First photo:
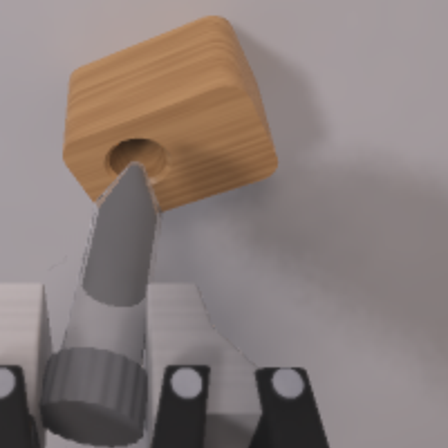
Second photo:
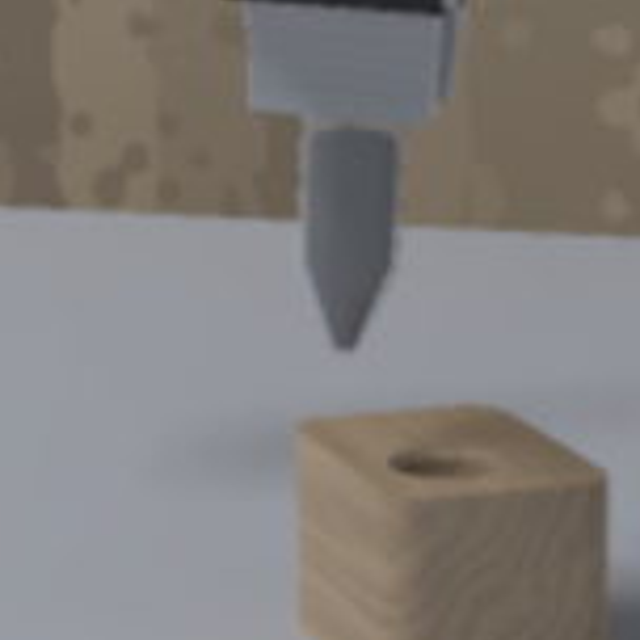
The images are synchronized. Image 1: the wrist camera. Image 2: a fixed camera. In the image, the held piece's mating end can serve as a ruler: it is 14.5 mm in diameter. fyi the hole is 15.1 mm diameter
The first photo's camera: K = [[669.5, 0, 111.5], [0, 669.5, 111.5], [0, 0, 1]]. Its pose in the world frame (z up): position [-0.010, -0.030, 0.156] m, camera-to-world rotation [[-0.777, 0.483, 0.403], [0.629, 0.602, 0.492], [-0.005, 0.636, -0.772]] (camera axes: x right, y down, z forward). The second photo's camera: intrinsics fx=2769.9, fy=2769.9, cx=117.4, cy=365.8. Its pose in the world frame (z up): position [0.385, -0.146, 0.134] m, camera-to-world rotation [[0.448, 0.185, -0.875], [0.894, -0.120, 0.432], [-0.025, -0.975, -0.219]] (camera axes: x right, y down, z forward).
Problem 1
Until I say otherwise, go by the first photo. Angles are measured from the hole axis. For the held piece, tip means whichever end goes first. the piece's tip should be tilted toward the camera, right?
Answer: no

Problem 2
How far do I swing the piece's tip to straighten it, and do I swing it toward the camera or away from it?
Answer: 4°, away from the camera

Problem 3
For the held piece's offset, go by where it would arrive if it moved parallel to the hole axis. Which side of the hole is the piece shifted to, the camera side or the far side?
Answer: The camera side, 14.7 mm.

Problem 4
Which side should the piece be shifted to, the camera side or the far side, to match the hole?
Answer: The far side, 14.7 mm.

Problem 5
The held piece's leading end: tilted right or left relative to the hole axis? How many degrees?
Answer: right, 9°

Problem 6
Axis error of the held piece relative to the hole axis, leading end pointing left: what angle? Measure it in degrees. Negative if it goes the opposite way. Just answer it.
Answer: -9

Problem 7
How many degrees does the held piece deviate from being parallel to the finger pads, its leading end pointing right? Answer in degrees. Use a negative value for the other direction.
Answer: 9
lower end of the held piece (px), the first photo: [136, 166]
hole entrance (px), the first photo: [138, 163]
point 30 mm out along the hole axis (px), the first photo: [141, 257]
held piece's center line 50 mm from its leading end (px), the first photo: [96, 383]
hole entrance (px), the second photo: [447, 463]
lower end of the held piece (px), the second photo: [343, 351]
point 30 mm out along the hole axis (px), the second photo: [447, 257]
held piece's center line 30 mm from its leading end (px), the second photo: [353, 151]
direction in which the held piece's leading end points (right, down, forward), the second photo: [-0.01, 0.92, 0.38]
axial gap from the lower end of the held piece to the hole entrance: 16.3 mm
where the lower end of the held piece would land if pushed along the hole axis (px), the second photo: [344, 461]
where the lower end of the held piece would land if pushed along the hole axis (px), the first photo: [135, 119]

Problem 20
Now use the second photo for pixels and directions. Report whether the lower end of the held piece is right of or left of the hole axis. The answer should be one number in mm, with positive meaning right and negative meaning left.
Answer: -14.7

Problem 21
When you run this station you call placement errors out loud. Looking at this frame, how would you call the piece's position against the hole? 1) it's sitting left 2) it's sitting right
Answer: 1
